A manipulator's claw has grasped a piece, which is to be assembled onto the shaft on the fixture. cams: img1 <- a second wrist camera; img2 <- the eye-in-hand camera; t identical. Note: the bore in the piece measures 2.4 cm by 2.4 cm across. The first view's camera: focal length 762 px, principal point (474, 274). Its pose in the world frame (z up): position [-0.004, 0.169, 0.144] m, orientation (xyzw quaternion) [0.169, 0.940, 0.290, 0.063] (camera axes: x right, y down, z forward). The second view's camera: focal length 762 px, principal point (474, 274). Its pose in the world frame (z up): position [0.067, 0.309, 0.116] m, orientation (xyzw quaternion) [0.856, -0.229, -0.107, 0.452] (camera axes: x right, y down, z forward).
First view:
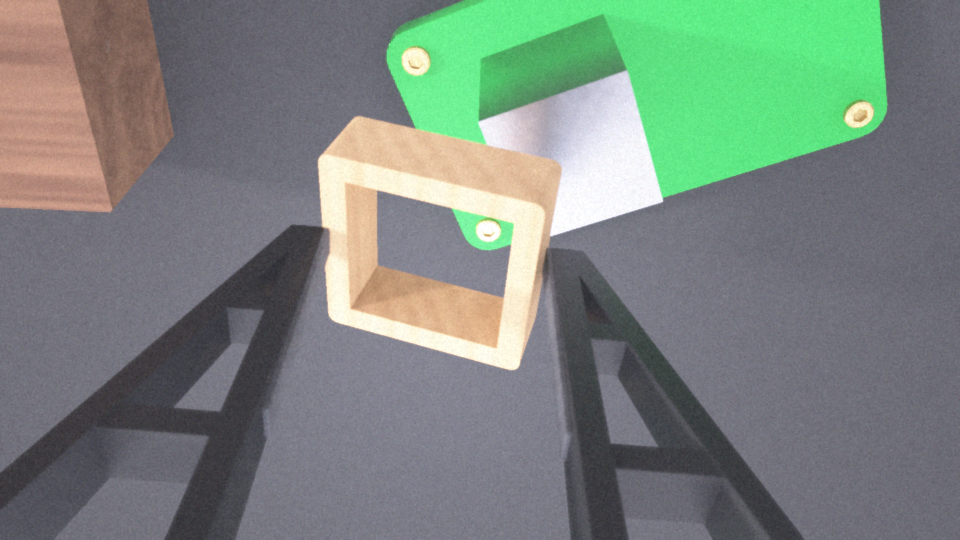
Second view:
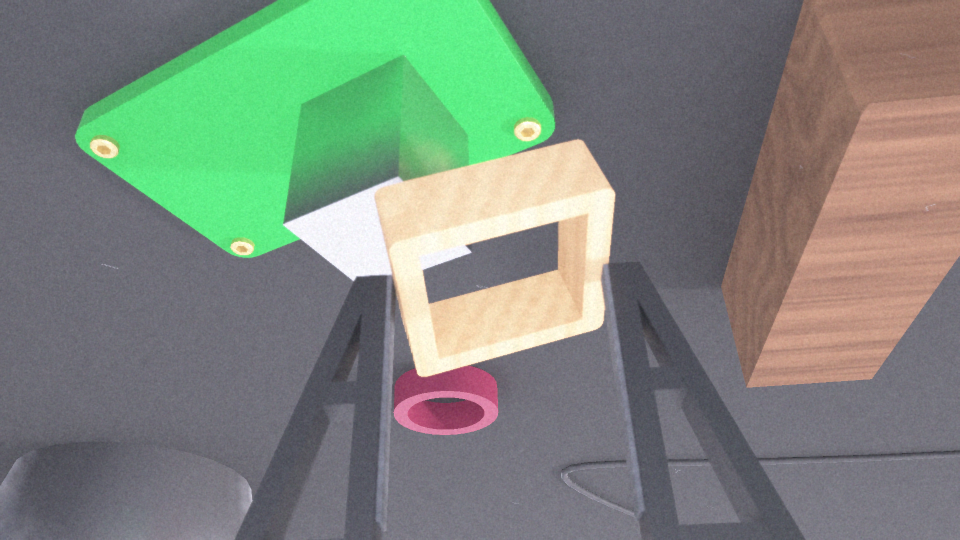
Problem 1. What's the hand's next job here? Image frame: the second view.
Tilt the piece's back end 14 degrees left and 8 degrees away from the camera, pivoting on its leading end. Twist it 26 degrees counterclockwise, as seen from its back end. Move the piece 17.6 mm left and 10.7 mm away from the camera. Then push it straight on.
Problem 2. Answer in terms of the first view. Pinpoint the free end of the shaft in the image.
(573, 163)
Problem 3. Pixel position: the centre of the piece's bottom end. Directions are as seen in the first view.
(449, 225)
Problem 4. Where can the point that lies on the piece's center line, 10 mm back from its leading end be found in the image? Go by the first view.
(428, 264)
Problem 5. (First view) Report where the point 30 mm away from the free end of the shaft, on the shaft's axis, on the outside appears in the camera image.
(594, 269)
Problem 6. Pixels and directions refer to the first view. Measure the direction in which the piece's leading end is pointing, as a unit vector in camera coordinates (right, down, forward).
[0.29, -0.61, 0.74]
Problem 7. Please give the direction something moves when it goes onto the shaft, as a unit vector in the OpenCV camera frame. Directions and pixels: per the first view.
[0.02, -0.57, 0.82]
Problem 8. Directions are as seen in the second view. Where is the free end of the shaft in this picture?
(379, 238)
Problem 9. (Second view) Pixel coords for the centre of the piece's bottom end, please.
(486, 238)
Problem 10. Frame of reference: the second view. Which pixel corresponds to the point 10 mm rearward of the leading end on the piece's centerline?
(505, 284)
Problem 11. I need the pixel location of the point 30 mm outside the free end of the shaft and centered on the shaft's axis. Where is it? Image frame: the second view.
(370, 397)
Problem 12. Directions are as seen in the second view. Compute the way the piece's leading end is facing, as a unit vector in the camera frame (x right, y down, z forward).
[-0.27, -0.71, 0.65]
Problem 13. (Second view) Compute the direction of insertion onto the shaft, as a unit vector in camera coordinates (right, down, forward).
[-0.02, -0.82, 0.57]
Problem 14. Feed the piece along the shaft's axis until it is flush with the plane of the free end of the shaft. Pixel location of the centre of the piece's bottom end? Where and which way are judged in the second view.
(485, 200)
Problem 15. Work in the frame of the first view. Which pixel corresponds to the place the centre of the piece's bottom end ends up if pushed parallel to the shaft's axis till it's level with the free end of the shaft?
(451, 200)
